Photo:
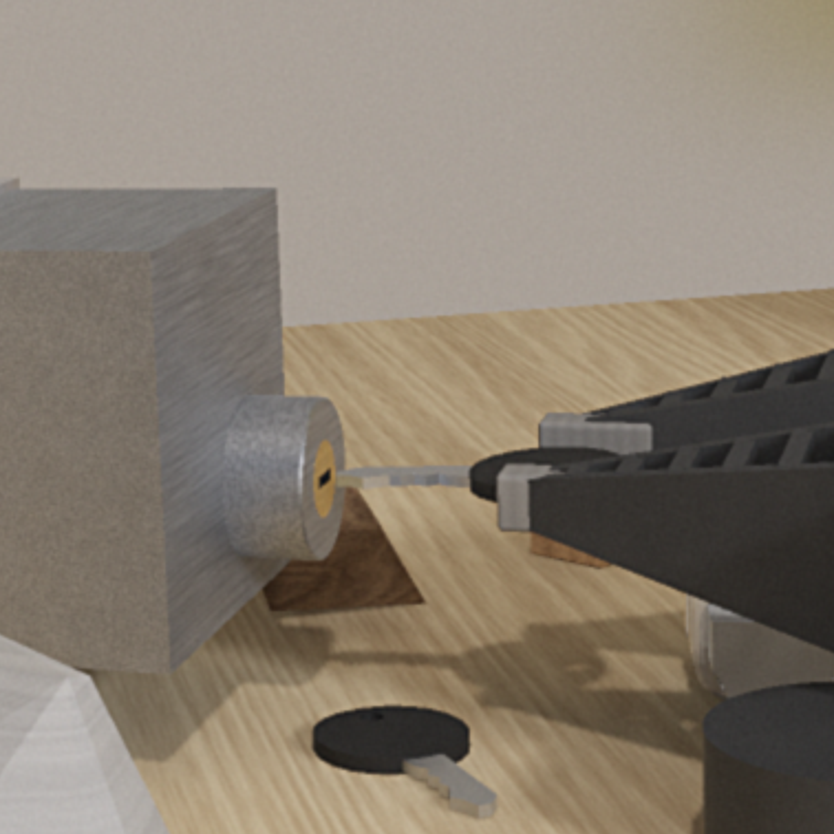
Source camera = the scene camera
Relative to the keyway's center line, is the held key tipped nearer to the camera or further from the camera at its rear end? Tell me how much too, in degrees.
further, 2°
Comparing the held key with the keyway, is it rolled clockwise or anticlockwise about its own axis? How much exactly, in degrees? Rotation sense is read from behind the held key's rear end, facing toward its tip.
anticlockwise, 2°
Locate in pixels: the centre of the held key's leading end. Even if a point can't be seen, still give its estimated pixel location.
(337, 478)
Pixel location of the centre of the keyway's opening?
(324, 478)
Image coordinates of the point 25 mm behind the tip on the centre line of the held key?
(485, 476)
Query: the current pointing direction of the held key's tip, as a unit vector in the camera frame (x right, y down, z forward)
[-0.94, 0.04, 0.35]
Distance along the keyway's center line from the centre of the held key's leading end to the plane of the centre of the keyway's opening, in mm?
2 mm
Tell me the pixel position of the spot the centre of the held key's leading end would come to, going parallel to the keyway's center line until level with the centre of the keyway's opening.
(324, 478)
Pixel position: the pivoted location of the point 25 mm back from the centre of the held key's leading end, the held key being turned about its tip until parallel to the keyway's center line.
(484, 484)
